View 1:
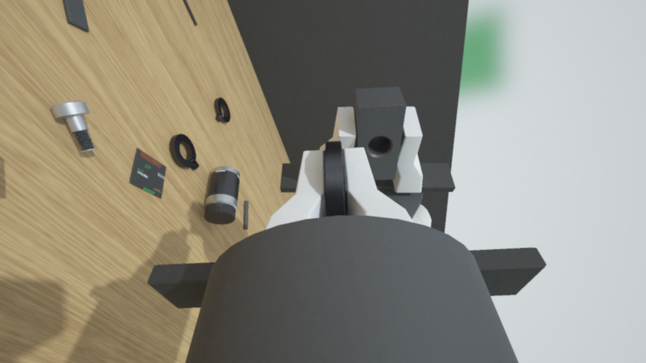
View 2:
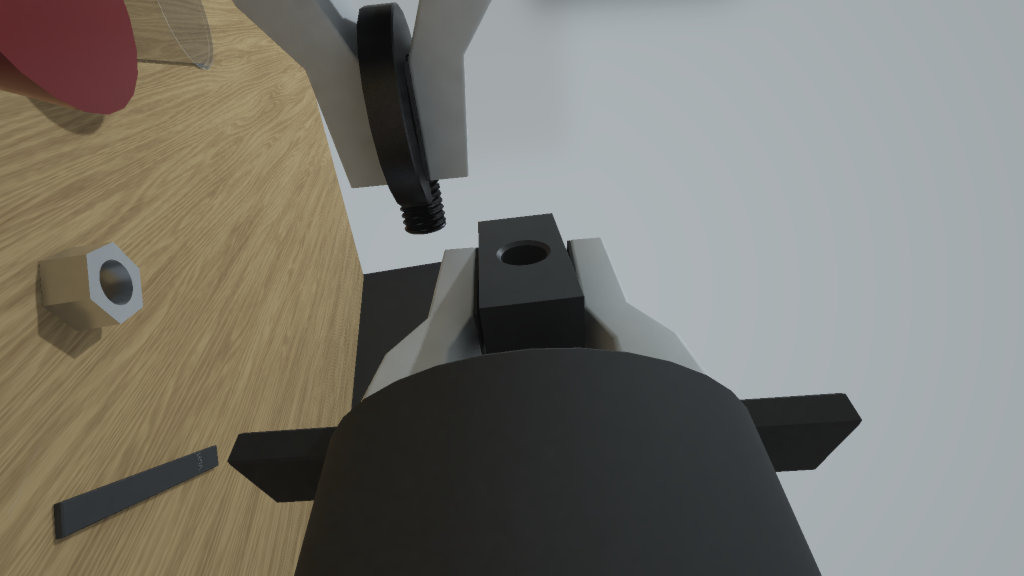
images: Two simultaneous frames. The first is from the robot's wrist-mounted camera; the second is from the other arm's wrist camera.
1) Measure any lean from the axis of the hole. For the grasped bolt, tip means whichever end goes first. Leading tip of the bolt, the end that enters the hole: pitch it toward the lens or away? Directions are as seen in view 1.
Toward the lens
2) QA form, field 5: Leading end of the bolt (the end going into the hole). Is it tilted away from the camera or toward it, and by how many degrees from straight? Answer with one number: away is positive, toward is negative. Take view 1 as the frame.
3.0°
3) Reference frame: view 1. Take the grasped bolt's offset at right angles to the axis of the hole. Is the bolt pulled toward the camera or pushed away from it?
pulled
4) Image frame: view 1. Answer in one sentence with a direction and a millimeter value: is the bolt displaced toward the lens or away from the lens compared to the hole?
It is displaced 5.6 mm toward the lens.
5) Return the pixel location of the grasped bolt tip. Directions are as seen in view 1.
[334, 154]
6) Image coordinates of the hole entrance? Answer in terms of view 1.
[379, 147]
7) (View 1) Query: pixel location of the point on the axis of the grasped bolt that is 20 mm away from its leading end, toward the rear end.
[335, 181]
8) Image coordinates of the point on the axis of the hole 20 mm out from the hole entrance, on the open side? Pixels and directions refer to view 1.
[385, 173]
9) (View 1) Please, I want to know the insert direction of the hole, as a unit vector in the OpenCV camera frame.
[0.01, -0.67, 0.74]
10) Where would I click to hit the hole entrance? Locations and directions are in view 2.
[523, 252]
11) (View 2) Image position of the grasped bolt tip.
[426, 227]
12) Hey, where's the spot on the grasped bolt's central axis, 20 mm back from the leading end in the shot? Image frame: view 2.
[408, 138]
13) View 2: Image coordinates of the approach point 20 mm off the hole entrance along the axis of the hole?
[516, 169]
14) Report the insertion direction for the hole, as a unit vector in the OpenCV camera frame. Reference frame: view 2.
[0.09, 0.85, 0.52]
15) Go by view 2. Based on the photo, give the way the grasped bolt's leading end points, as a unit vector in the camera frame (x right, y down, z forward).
[0.10, 0.87, 0.48]
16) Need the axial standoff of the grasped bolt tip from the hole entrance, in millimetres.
8.0
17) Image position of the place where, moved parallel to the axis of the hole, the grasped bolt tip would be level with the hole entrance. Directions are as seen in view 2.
[432, 257]
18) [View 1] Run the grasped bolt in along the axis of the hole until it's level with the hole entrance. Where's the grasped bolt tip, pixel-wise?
[334, 144]
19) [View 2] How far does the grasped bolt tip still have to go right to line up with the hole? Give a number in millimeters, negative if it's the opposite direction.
+21.8
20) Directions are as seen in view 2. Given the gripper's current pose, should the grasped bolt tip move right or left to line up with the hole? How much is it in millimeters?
21.8 mm right
